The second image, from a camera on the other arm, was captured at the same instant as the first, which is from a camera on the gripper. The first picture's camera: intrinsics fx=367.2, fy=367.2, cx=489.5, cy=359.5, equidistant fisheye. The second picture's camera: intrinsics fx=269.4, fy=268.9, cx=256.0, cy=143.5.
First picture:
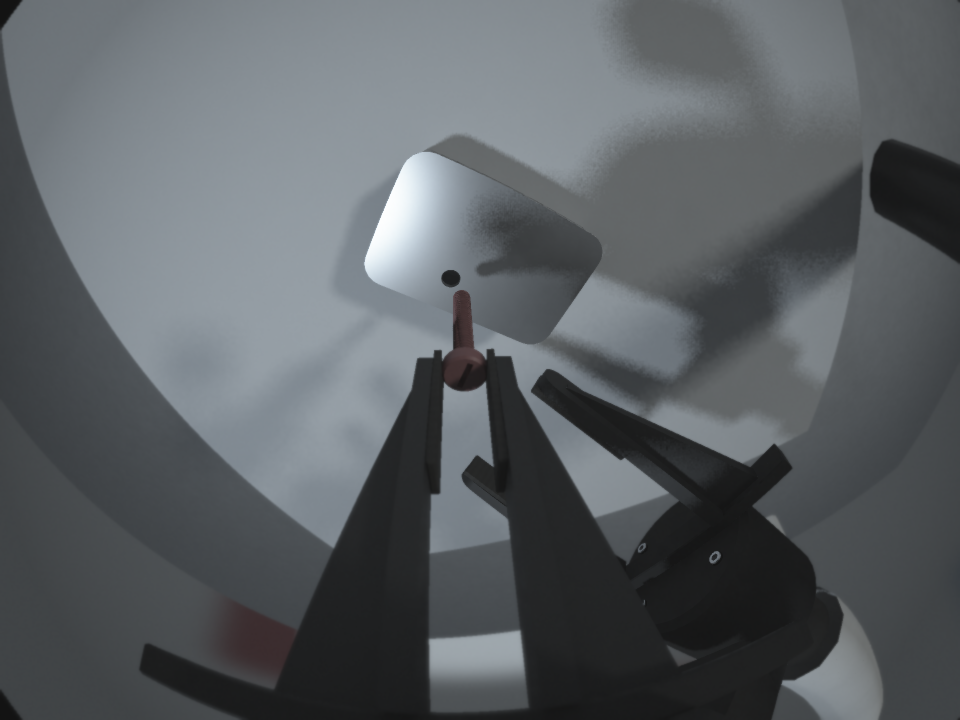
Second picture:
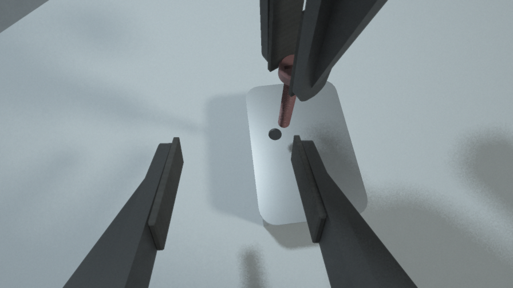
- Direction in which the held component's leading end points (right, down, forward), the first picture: [-0.08, -0.59, 0.80]
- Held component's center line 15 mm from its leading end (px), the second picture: [286, 107]
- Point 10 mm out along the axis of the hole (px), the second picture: [275, 125]
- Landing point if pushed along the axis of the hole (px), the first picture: [462, 275]
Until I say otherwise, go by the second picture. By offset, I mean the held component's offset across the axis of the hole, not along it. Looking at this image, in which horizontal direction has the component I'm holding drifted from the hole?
To the right.
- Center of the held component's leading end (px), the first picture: [461, 297]
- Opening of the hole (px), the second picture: [275, 134]
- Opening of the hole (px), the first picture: [450, 278]
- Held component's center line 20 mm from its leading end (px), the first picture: [462, 327]
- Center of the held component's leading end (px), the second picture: [283, 122]
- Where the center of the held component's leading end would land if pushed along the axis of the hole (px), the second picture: [281, 139]
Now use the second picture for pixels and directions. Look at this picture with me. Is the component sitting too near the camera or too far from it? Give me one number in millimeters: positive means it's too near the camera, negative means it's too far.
+2.5 mm
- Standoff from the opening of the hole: 18.7 mm
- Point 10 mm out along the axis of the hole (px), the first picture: [449, 289]
